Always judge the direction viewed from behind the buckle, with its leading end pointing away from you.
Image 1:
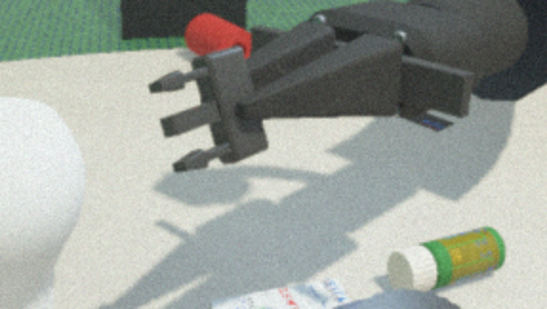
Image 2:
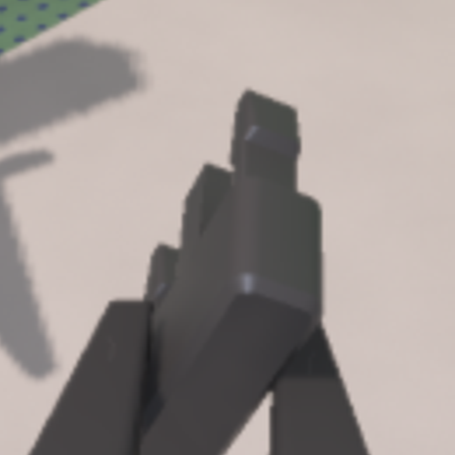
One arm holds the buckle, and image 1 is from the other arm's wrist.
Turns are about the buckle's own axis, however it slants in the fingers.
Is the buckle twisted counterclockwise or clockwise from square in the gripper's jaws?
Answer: clockwise
